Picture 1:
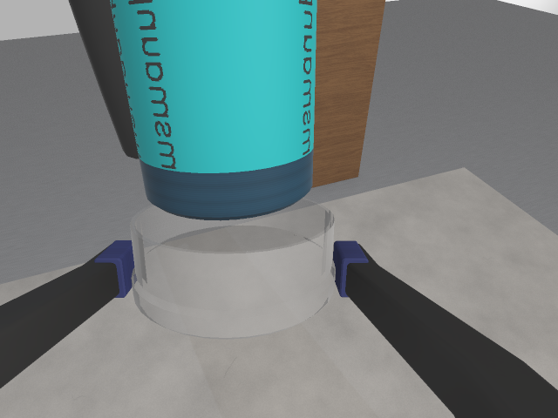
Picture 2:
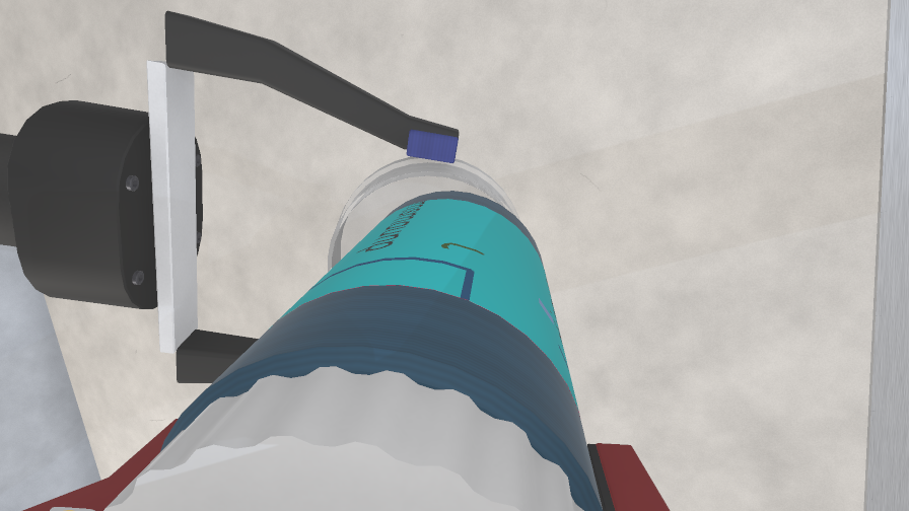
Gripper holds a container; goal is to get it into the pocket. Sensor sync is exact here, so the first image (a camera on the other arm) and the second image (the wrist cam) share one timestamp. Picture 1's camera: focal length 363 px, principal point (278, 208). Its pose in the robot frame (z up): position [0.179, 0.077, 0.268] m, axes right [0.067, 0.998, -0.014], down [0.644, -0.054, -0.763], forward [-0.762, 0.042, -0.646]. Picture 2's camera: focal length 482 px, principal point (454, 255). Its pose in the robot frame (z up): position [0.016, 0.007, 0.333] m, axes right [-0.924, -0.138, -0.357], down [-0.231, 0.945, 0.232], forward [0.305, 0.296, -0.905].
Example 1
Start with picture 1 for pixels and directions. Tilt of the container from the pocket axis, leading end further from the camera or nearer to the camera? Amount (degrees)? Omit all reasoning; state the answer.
Further, 8°
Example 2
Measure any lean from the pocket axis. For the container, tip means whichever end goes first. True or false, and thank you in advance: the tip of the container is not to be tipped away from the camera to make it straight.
True
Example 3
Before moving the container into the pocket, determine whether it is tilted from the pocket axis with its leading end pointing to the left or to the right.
Right
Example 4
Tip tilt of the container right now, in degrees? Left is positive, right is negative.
-3°
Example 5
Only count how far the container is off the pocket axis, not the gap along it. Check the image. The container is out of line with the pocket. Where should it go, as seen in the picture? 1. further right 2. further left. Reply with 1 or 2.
1
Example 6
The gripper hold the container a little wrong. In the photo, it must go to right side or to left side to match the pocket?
Right side
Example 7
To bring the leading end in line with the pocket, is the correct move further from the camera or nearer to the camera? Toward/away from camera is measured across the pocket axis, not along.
Nearer
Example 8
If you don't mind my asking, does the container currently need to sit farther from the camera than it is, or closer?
closer
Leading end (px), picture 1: (231, 186)
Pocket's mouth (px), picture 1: (235, 214)
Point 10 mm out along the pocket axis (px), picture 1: (234, 187)
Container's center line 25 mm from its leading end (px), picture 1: (226, 121)
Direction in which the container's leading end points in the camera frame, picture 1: [0.02, 0.91, 0.42]
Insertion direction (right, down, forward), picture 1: [-0.01, 0.96, 0.29]
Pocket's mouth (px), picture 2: (429, 272)
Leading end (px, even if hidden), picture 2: (452, 279)
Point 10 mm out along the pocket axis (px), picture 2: (428, 283)
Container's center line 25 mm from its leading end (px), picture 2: (443, 308)
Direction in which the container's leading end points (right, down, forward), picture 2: [0.10, -0.30, 0.95]
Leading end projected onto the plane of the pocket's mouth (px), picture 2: (451, 270)
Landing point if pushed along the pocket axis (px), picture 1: (232, 207)
